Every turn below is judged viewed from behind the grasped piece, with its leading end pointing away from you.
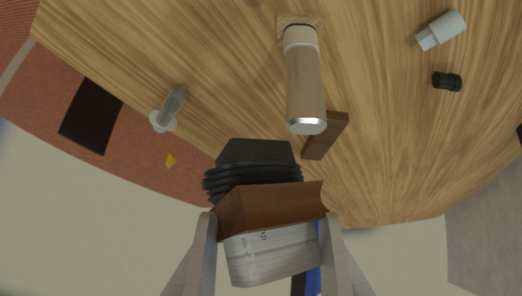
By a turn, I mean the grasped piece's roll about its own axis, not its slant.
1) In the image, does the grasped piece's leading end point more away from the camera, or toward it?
Away

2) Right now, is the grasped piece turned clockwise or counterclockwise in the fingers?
Clockwise
